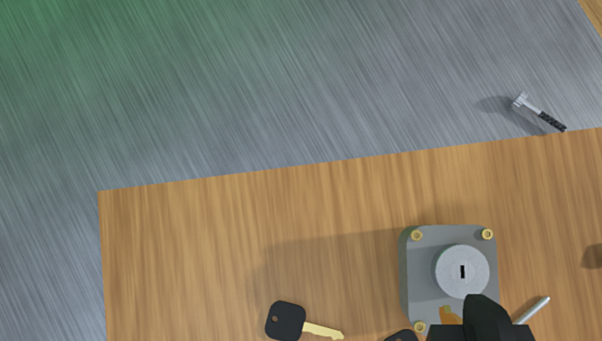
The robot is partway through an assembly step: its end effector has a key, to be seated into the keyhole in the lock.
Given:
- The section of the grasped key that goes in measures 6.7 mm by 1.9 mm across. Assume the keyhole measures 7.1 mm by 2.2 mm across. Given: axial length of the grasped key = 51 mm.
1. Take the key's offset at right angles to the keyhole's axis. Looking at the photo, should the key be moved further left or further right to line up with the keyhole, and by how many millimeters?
Further right, 31 mm
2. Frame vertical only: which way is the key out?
Toward the bottom
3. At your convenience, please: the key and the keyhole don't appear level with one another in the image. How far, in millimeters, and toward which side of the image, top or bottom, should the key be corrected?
Toward the top, 2 mm
